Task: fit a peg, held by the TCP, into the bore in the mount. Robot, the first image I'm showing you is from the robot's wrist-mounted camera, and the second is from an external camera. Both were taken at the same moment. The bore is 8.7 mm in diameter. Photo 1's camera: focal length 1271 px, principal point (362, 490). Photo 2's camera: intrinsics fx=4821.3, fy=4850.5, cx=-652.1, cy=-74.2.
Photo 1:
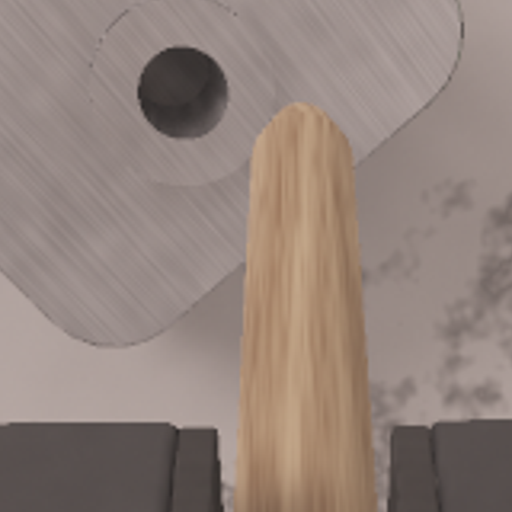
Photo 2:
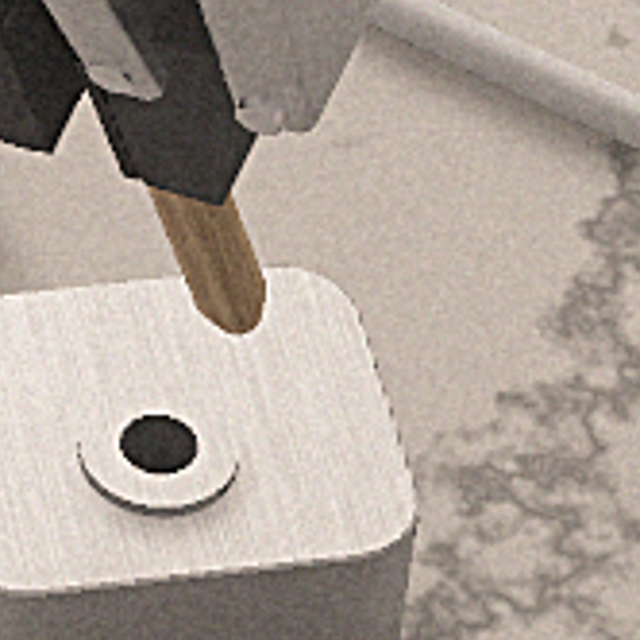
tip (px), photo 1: (302, 132)
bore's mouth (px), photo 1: (183, 93)
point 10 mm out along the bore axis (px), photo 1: (191, 109)
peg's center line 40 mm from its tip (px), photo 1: (305, 464)
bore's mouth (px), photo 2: (158, 444)
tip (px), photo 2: (239, 314)
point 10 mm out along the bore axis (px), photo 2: (164, 385)
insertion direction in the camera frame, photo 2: [0.06, 0.72, 0.69]
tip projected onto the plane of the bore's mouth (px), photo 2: (223, 469)
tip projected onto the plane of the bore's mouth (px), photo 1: (262, 87)

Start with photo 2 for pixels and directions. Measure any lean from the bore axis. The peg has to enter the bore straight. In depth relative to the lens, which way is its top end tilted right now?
Toward the lens

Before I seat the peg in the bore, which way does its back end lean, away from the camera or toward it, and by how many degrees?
Toward the camera, by 13 degrees.

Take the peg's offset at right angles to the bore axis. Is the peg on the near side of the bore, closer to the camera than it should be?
Yes

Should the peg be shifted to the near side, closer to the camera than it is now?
No

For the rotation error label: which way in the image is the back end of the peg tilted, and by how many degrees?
Left, 14°

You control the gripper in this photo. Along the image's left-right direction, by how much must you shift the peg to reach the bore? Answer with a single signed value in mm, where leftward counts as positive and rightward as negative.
+7.2 mm
